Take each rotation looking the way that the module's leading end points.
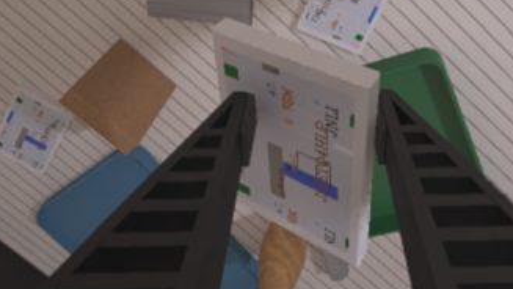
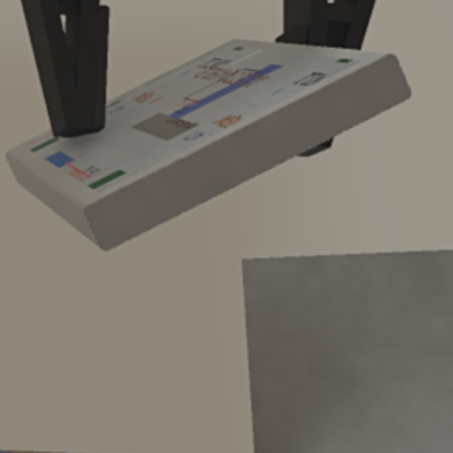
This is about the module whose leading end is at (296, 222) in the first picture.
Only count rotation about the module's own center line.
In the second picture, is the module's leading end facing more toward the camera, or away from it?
toward

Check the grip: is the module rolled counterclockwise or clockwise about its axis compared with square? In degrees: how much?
clockwise, 31 degrees

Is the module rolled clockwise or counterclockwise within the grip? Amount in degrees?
clockwise, 31 degrees
